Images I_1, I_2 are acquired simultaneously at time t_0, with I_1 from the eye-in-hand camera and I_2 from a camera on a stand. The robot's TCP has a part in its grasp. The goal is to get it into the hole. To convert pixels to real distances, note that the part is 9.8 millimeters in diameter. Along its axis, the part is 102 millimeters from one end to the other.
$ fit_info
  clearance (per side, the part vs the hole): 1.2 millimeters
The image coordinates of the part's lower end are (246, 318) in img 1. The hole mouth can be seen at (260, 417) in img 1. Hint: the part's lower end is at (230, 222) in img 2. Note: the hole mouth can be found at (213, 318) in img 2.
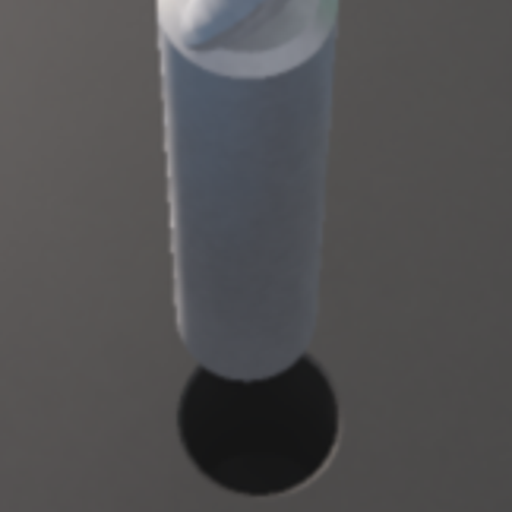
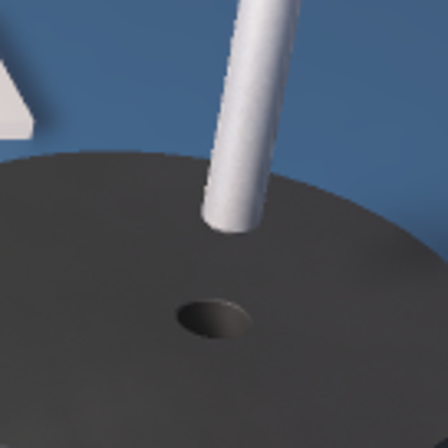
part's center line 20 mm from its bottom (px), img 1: (247, 196)
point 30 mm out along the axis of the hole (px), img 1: (262, 256)
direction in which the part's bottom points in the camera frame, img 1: [-0.02, 0.55, 0.83]
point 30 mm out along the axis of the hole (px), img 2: (242, 157)
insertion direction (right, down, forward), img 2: [-0.20, 0.94, 0.27]
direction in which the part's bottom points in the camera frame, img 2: [-0.20, 0.94, 0.27]
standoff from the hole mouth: 18.6 mm
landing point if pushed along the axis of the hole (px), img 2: (212, 321)
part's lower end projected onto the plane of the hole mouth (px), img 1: (246, 412)

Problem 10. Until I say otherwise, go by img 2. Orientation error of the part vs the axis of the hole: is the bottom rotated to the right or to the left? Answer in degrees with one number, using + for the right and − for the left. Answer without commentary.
0

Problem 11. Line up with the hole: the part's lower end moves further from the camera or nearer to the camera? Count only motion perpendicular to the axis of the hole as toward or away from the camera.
further

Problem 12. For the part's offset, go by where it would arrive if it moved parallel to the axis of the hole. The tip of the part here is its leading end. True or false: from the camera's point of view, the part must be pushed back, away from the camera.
True

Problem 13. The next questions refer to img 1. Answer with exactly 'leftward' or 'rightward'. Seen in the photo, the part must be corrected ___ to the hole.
rightward

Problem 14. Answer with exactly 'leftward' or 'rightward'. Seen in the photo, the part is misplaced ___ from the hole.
leftward

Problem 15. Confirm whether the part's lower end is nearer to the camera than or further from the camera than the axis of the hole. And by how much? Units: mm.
0.3 mm further

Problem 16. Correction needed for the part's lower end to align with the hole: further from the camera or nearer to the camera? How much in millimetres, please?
0.3 mm nearer
